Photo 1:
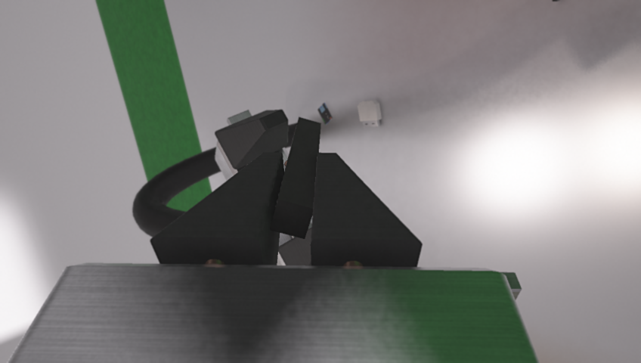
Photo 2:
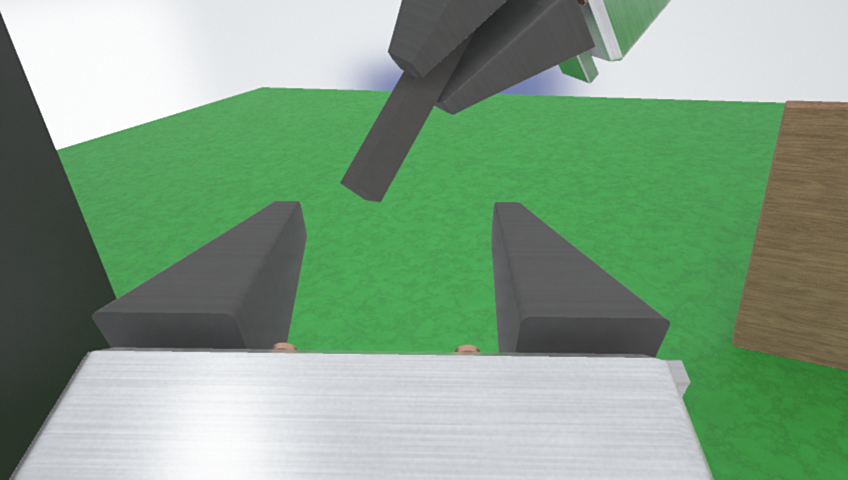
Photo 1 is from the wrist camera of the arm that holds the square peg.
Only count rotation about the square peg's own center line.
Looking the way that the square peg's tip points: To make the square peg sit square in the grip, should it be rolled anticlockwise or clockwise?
anticlockwise

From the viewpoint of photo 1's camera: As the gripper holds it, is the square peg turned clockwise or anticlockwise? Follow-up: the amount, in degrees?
16° clockwise

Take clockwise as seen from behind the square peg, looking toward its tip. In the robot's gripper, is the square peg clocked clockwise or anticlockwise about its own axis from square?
clockwise
